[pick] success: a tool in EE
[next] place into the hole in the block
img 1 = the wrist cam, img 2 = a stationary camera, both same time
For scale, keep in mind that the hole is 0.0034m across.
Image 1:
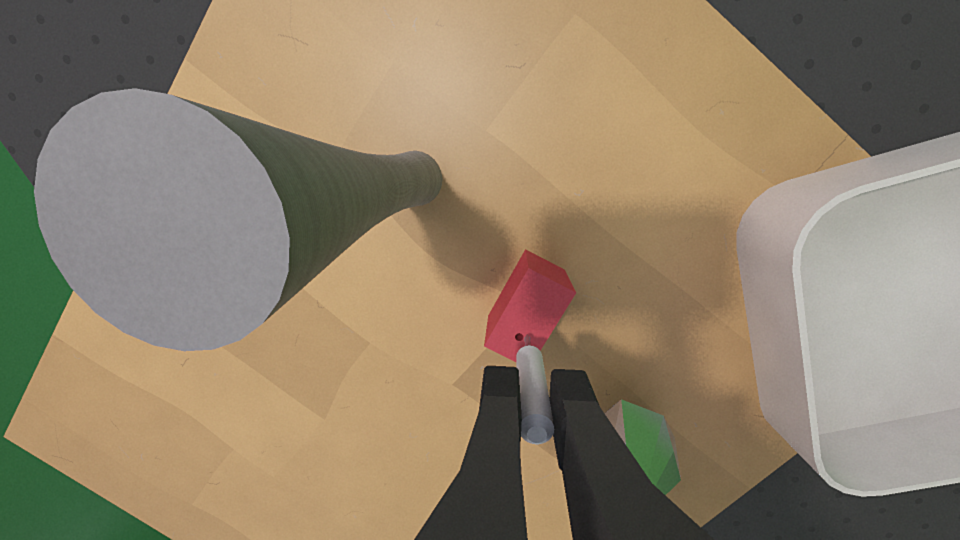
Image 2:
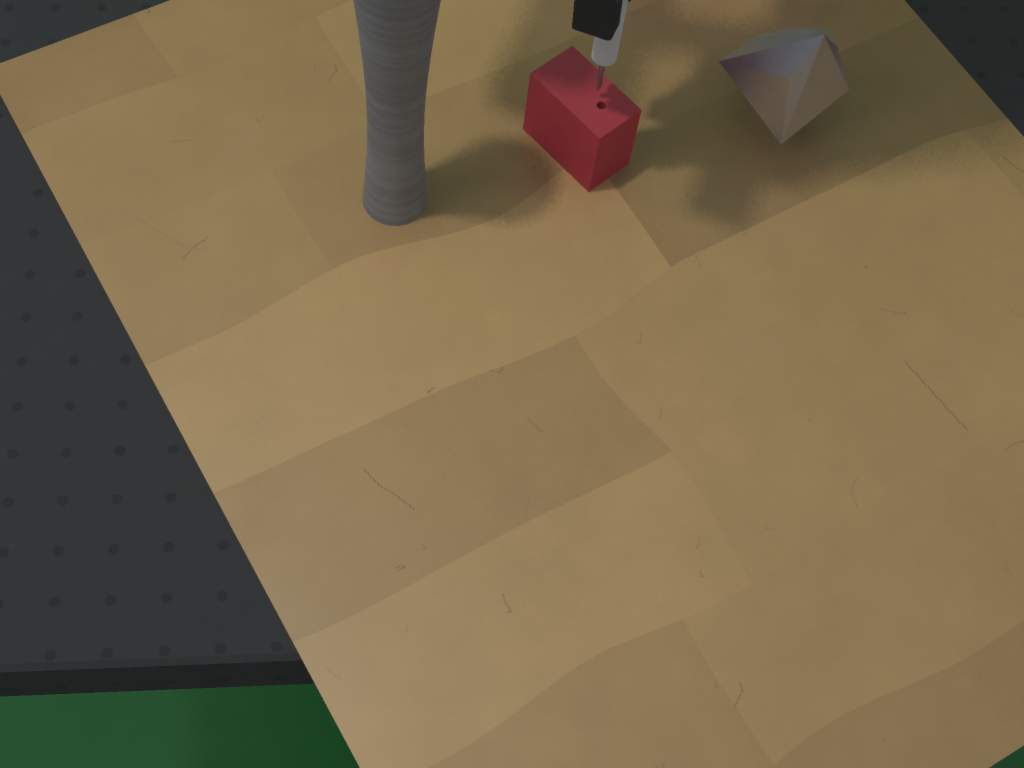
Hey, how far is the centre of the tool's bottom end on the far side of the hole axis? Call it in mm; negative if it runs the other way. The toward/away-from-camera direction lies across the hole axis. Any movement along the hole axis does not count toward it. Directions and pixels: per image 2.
3.4

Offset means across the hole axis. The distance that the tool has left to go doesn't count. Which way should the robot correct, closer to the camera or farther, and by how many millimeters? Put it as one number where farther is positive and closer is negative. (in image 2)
-3.4 mm

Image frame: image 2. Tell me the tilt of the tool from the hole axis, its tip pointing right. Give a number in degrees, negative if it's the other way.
0

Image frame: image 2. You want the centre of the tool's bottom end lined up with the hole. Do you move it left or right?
Right

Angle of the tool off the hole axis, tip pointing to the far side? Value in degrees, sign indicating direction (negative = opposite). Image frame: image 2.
0
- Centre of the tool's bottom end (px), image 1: [527, 334]
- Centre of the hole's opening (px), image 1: [519, 337]
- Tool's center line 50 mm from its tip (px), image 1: [534, 413]
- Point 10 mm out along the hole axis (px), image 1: [519, 348]
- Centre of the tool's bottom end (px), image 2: [597, 90]
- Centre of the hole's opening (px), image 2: [601, 105]
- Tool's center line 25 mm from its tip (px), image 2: [606, 44]
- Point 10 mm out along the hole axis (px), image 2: [604, 87]
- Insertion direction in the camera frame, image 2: [-0.07, 0.46, 0.88]
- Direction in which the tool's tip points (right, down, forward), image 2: [-0.07, 0.47, 0.88]
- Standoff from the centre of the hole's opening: 3.5 mm
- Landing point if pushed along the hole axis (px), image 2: [596, 96]
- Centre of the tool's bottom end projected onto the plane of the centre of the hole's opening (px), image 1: [526, 330]
